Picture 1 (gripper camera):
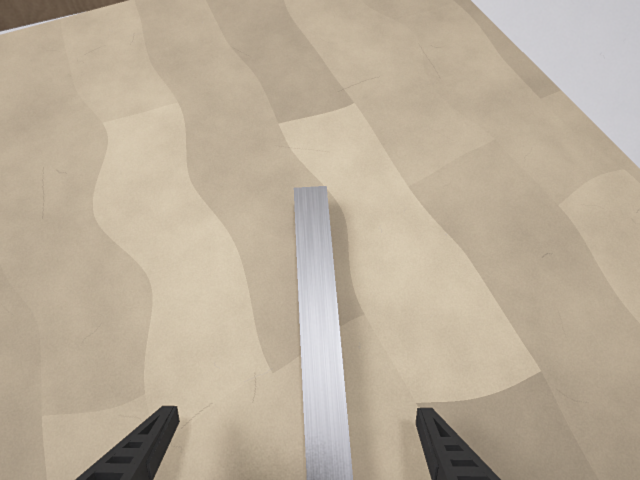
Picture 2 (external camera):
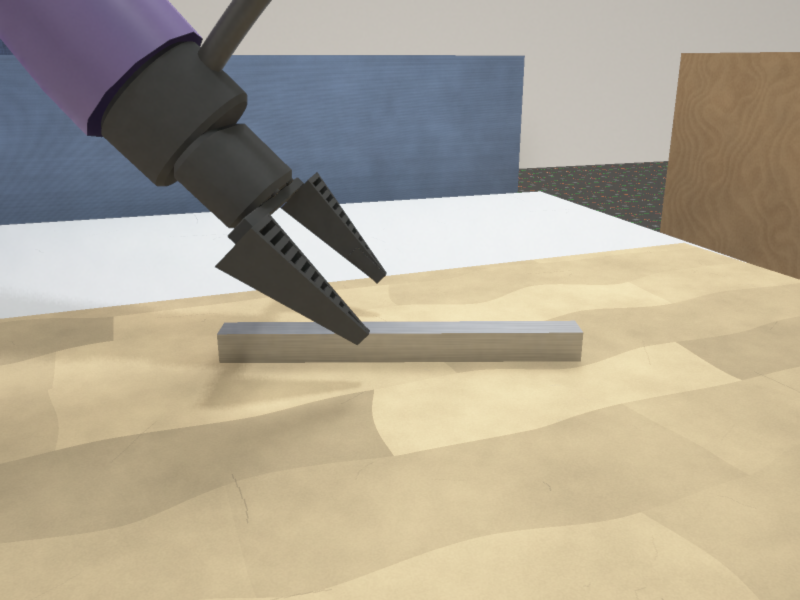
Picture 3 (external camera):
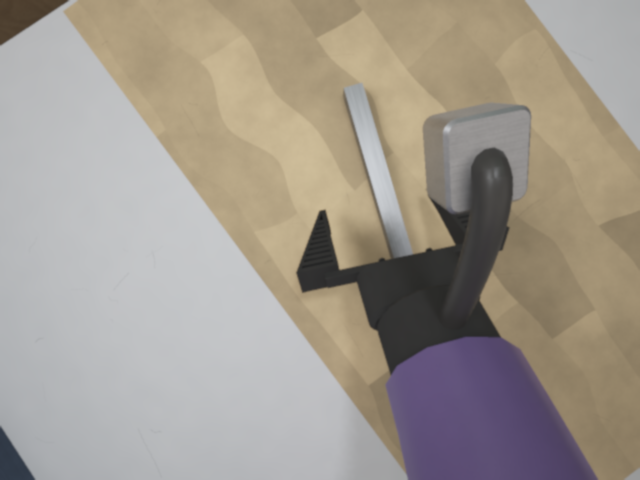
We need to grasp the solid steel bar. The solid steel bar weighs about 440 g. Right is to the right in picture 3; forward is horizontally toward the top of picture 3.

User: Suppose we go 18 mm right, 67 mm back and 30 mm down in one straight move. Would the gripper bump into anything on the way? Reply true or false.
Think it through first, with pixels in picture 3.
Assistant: Path of the gripper's tip: [376, 202] to [390, 274]
Height above the table: 26 mm to -5 mm
After 58 mm, a finger hits the table at [435, 250].
Answer: true
